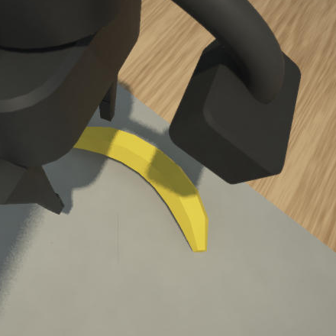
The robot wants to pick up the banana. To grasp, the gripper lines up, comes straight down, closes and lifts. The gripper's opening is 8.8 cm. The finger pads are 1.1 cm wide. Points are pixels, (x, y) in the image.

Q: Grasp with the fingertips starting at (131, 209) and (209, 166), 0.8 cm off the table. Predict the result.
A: It's held firmly, and lifts cleanly.
